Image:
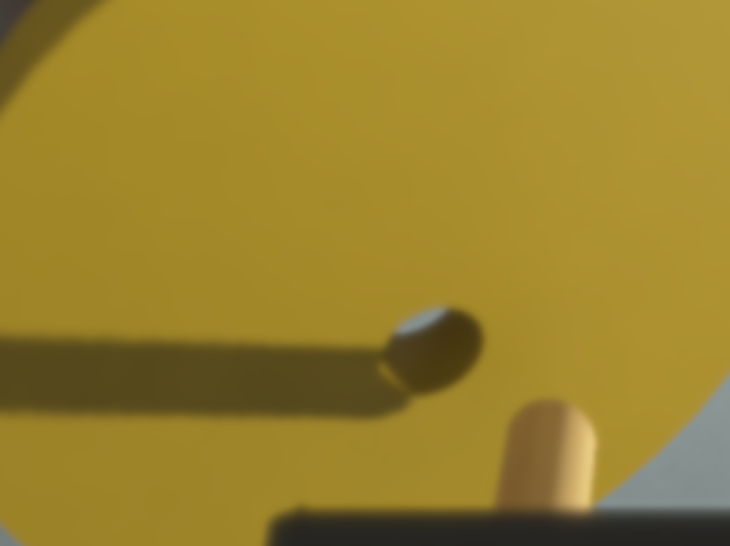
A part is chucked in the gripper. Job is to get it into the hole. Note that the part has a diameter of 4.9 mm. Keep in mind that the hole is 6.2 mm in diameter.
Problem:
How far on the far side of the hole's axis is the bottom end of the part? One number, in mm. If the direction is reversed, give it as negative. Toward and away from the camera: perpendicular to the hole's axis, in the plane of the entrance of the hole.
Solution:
5.6
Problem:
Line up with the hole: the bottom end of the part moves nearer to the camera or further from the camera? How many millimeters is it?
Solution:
5.6 mm nearer
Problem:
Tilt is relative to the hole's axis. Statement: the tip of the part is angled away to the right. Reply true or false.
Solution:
true
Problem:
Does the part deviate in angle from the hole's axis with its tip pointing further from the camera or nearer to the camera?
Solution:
Further
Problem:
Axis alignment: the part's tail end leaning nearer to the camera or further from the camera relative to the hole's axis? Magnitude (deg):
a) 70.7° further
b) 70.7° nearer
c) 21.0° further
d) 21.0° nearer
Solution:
d
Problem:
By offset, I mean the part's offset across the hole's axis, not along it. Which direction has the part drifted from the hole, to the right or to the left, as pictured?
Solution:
It has drifted to the right.
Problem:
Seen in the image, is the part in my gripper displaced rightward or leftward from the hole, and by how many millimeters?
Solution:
Rightward, 4.5 mm
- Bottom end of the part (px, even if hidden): (551, 432)
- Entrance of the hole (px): (432, 352)
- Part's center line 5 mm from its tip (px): (543, 490)
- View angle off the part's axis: 33.9°
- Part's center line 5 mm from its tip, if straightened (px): (582, 505)
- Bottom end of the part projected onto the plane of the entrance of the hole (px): (529, 382)
